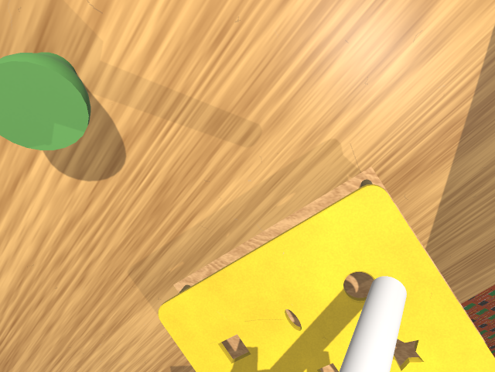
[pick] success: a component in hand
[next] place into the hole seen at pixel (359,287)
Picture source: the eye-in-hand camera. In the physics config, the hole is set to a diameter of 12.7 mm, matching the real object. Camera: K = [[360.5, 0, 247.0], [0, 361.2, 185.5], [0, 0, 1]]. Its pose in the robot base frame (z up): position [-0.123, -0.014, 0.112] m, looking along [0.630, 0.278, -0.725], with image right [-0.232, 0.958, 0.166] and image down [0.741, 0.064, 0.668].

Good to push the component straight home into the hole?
No. Tilt the component's rear end 18.4° right and 4.5° toward the camera, pivoting on its tip. Shift the component 9.8 mm left and 12.3 mm away from the camera. Then slide it straight in.
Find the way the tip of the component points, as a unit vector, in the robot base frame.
[0.15, 0.67, -0.73]
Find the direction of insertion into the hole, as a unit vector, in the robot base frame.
[0.40, 0.46, -0.79]
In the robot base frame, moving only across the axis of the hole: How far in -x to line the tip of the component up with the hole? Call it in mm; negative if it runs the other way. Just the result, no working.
-14.4
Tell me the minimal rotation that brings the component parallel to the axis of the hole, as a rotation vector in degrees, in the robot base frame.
[-11, -10, -11]
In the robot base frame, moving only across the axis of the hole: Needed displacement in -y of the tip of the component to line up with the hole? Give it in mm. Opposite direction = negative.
3.6
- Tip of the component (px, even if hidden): [389, 288]
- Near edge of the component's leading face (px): [386, 277]
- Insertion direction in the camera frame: [0.22, -0.21, 0.95]
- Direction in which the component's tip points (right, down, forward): [0.48, -0.34, 0.81]
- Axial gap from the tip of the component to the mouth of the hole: 27.4 mm
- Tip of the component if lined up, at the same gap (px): [366, 326]
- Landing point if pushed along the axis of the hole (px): [378, 254]
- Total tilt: 18.9°
